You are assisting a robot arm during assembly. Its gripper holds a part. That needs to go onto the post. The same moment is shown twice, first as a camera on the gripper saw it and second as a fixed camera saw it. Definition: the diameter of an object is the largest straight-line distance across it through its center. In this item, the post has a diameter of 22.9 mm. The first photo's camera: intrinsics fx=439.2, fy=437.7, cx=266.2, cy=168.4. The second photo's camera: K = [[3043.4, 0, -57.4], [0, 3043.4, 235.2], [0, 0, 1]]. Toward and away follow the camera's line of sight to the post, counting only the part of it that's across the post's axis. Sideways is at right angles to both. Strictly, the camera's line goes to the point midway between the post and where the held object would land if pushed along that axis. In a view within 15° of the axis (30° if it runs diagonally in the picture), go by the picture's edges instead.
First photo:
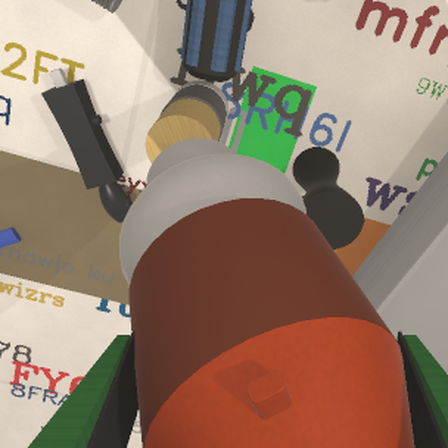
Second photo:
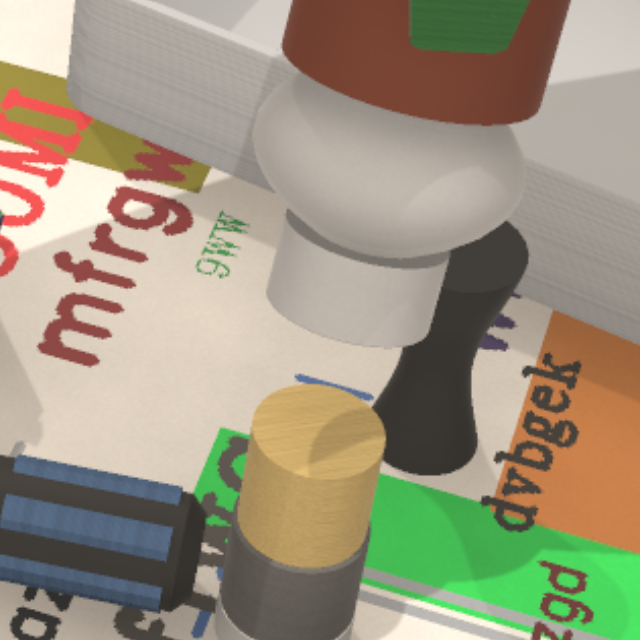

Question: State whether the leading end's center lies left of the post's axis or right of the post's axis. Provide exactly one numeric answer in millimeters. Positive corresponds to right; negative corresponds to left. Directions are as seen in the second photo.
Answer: 0.9
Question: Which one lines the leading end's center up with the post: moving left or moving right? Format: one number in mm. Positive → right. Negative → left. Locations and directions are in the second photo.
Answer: -0.9
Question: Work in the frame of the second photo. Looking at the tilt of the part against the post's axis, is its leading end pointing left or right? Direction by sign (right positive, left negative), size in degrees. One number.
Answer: -4
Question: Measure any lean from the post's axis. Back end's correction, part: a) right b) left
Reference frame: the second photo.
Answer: b
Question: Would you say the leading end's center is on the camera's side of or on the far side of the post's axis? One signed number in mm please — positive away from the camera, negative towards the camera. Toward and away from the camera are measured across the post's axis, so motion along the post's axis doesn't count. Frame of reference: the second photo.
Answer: 8.5
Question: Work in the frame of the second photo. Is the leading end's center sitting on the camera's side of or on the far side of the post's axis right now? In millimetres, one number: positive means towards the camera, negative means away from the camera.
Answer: -8.5
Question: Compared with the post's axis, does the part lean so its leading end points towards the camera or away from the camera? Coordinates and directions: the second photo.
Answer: towards
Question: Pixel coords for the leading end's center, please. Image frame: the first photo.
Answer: x=195, y=180
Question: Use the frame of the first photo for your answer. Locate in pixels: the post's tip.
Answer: x=179, y=148
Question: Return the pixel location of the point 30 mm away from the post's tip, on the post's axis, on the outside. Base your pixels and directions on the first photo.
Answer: x=159, y=186
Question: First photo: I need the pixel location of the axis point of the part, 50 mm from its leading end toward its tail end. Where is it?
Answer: x=242, y=305
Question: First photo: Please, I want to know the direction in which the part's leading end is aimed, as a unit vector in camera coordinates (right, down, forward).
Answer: [-0.32, -0.49, 0.81]
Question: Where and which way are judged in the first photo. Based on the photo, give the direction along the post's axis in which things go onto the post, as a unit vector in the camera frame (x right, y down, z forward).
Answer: [0.00, -0.39, 0.92]
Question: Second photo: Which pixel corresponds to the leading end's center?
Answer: x=347, y=310
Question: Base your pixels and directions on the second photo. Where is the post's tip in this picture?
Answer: x=318, y=431
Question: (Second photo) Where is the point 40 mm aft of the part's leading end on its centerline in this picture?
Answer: x=405, y=92
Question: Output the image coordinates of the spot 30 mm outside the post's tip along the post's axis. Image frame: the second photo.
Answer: x=342, y=302
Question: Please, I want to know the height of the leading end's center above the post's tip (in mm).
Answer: 20.7 mm
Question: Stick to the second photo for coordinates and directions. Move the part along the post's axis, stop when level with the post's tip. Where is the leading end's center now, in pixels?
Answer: x=330, y=398
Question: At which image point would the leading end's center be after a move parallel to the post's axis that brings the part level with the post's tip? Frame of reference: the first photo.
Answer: x=204, y=154
